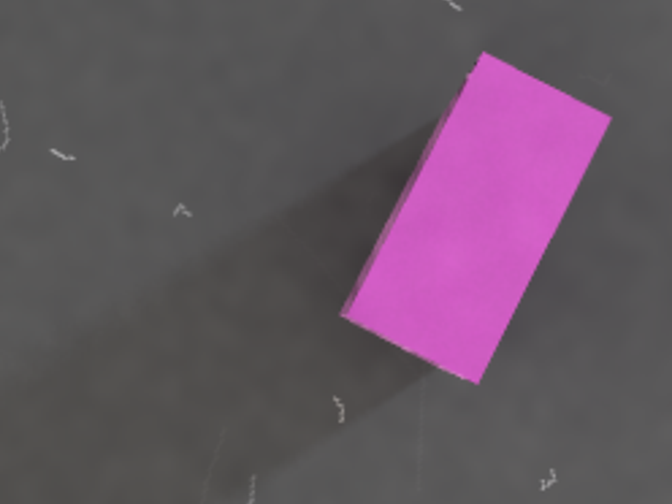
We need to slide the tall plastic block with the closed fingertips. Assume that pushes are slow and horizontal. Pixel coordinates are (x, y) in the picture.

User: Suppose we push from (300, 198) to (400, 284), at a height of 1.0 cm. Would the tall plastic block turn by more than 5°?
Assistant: Yes
